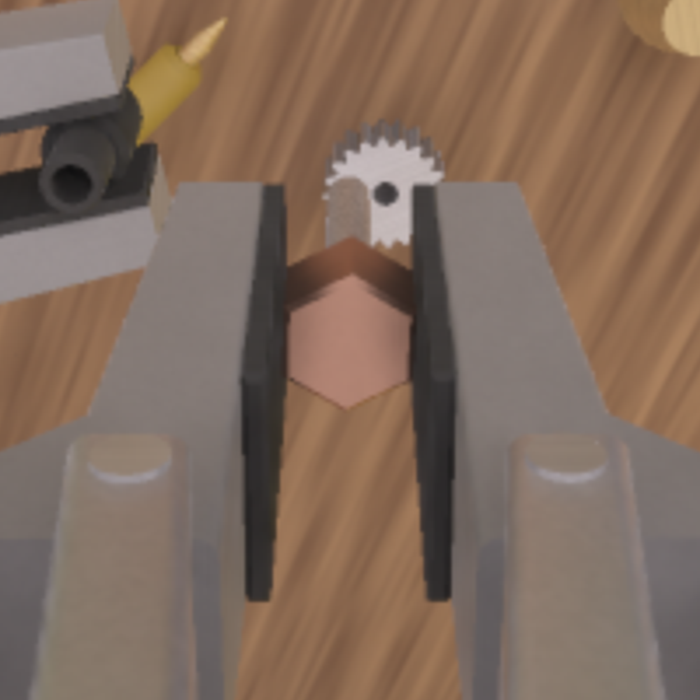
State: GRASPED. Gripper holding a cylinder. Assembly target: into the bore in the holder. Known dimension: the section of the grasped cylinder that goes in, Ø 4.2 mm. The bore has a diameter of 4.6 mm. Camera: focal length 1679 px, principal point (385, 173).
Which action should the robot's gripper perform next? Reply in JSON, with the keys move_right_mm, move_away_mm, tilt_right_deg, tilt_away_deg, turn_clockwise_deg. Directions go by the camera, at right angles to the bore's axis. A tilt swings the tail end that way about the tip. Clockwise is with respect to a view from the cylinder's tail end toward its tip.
{"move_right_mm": -27.7, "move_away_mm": 13.2, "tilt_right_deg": 0, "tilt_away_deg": 0, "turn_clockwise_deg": 0}

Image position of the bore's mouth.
(71, 184)

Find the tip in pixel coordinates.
(348, 196)

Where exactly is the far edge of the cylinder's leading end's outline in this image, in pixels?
(343, 215)

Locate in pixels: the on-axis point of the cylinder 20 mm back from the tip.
(348, 280)

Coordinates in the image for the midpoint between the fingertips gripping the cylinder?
(348, 277)

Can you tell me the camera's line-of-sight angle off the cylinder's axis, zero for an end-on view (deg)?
21

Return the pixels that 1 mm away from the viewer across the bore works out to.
8.5

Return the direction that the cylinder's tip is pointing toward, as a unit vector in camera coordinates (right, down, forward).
[-0.02, -0.35, 0.94]

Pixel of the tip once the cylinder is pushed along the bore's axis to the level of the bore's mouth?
(348, 130)

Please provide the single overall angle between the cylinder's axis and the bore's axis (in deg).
0
